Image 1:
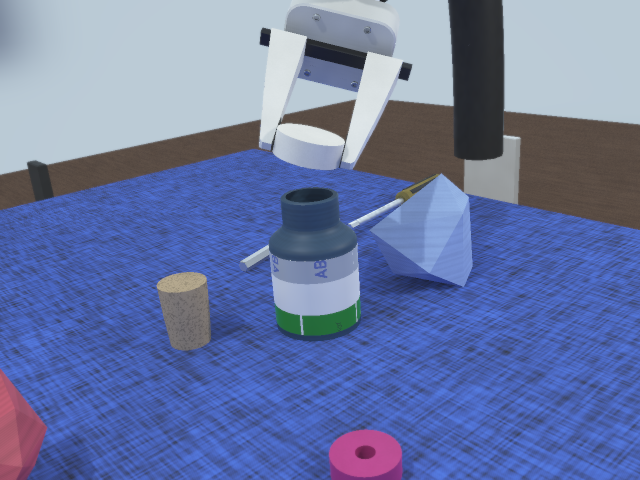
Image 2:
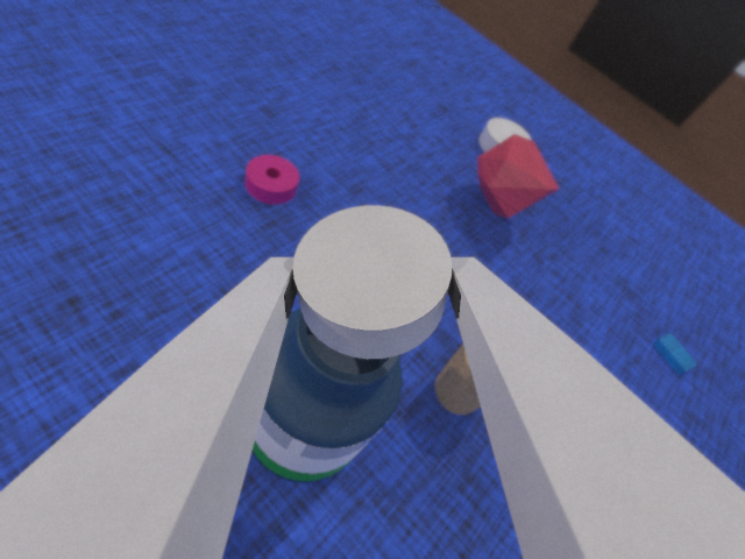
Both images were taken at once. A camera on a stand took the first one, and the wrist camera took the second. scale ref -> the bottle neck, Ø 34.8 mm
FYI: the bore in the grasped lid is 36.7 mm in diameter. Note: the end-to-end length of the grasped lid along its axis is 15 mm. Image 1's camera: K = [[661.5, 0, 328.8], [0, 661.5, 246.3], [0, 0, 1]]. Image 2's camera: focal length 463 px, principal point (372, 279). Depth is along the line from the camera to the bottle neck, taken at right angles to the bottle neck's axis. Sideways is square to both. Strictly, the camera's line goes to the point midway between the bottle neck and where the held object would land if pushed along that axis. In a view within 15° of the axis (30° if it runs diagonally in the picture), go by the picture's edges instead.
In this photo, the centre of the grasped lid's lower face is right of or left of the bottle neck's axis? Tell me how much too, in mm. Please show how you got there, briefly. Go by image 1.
Leading end at (306, 158), bottle neck at (309, 195)
Gap along the axis ≈ 22.4 mm
Pushed straight on, it lands at (308, 195)
Its miss has a component of 0.2 px left
Scale that way ≈ 1.68 px/mm
Offset = 0.2 / 1.68 = 0.1 mm
Final answer: Left, 0.1 mm
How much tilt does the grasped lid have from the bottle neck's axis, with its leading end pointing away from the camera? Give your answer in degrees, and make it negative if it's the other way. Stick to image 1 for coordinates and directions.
3
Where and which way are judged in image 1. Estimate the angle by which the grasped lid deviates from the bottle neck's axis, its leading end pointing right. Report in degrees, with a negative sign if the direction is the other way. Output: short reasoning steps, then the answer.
Leading end at (306, 158)
10 mm back along its center line: (309, 141)
If it were straight, that would be at (304, 141)
The difference has a component of 4.9 px right
At about 1.73 px/mm, that's 4.9 / 1.73 = 2.8 mm
Its tail end leans asin(2.8 / 10) = 16° that way, so its leading end points left
Final answer: -16
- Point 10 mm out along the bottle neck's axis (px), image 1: (307, 178)
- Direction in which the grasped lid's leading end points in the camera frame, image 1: [-0.22, 0.90, 0.38]
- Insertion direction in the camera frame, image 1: [0.06, 0.93, 0.36]
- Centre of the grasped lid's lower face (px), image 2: (372, 294)
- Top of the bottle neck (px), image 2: (351, 331)
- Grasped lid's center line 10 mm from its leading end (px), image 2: (372, 272)
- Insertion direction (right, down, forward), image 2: [-0.29, 0.56, 0.78]
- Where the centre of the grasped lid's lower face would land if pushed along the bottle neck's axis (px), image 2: (352, 332)
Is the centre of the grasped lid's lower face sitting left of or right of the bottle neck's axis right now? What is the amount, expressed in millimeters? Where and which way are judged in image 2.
Right, 0.3 mm
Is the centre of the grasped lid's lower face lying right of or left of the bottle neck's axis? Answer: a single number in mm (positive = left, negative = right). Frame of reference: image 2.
-0.3
